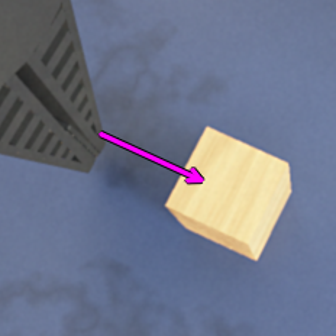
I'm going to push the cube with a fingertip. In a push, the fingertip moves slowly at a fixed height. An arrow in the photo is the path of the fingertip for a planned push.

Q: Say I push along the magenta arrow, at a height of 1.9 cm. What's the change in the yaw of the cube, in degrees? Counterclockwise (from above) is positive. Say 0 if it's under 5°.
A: 0
